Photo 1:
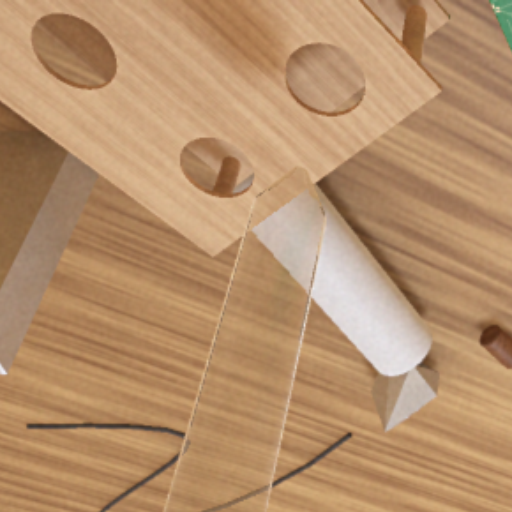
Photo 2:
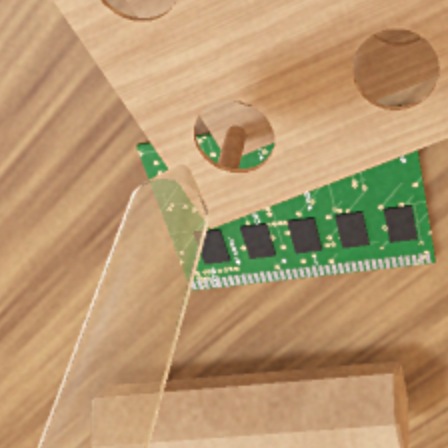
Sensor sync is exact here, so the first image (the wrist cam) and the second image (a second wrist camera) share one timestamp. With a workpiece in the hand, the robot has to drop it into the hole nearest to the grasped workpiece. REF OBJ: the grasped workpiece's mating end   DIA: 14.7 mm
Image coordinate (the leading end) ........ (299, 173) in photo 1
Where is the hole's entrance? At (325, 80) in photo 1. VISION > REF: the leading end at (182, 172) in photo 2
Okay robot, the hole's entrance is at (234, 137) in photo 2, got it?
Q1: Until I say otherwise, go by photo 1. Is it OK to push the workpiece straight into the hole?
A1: No. Shift the workpiece 8 mm to the near side. Then guide it straight in.
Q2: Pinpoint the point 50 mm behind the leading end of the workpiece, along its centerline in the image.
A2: (253, 360)
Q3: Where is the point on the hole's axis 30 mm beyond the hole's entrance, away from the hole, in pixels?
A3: (302, 171)
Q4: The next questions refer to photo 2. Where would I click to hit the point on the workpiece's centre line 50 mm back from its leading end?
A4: (125, 350)
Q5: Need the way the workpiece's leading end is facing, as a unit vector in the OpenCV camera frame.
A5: [0.07, -0.71, 0.70]
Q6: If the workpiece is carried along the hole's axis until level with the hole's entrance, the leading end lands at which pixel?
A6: (200, 115)
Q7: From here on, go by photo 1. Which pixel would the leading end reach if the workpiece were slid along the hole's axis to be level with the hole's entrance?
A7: (315, 112)
